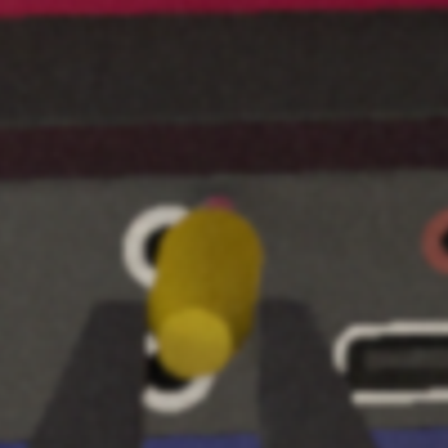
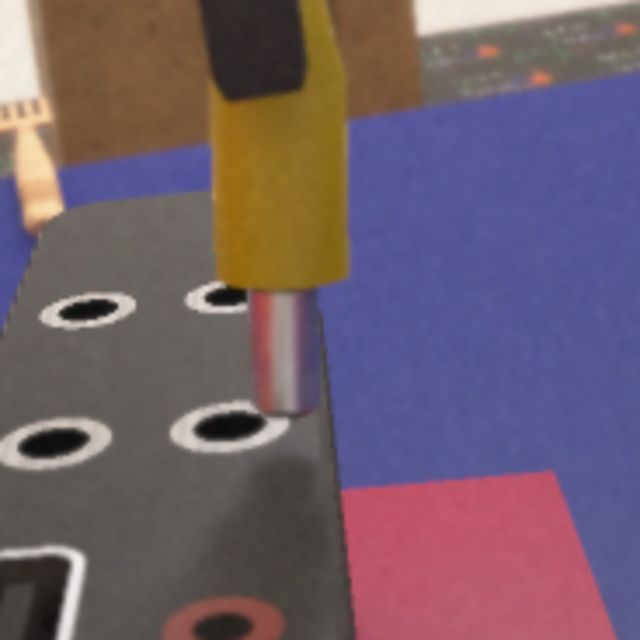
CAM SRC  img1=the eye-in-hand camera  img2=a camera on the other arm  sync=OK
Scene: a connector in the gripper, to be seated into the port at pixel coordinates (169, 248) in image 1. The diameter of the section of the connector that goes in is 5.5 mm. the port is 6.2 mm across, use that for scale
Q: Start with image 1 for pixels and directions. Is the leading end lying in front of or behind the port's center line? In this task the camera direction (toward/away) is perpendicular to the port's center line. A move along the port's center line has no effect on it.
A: in front

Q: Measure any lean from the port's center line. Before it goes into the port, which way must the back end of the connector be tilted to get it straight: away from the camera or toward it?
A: The back end must be tilted 5° away from the camera.

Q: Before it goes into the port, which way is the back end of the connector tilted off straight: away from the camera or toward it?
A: The back end is tilted 5° toward the camera.

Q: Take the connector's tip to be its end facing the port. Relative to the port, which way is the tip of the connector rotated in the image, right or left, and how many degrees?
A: Right, 7 degrees

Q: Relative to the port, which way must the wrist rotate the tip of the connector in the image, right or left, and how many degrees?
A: Left, 7 degrees

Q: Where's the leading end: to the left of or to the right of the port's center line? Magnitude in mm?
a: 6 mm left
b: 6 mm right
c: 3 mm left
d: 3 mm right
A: b

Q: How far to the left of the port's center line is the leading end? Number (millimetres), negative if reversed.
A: -6
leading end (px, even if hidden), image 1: x=219, y=218
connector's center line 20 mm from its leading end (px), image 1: x=205, y=289
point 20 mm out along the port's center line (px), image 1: x=176, y=335
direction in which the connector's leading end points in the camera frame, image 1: [0.07, -0.18, 0.98]
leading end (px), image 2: x=285, y=412
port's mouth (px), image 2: x=229, y=426
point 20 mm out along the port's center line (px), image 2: x=200, y=194
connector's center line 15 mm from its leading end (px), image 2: x=280, y=224
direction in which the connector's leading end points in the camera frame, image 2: [0.04, 0.97, 0.23]
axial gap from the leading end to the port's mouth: 3 mm
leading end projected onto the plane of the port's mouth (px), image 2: x=289, y=448
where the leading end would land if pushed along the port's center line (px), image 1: x=217, y=206

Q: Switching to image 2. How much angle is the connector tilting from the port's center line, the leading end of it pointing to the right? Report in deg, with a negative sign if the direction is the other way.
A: -5

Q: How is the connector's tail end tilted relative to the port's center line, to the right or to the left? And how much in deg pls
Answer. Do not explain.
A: 5 degrees right

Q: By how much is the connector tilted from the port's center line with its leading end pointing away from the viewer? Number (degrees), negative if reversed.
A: -7

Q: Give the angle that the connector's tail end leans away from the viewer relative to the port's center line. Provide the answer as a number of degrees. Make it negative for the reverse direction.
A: 7

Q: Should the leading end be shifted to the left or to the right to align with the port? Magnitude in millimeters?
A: 5 mm left

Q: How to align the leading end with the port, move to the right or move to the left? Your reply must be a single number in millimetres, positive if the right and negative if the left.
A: -5
